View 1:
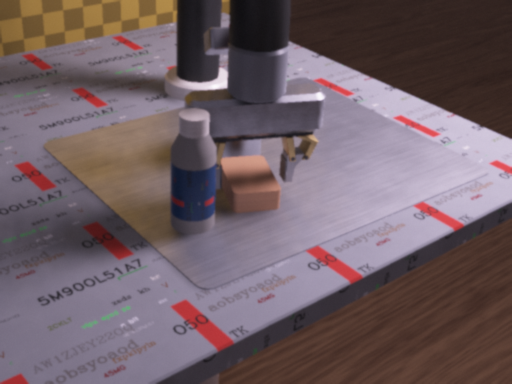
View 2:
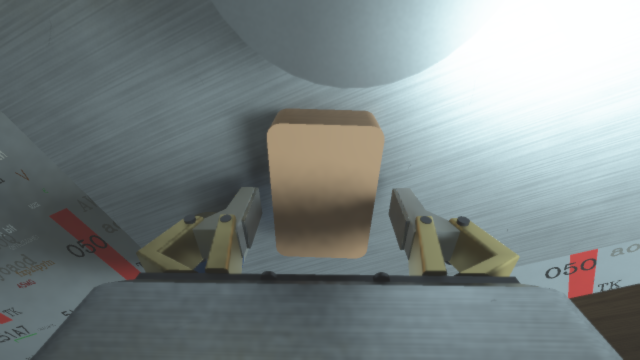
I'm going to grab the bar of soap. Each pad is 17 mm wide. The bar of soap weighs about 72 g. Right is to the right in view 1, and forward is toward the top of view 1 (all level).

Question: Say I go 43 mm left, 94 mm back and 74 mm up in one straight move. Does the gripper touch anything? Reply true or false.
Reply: true
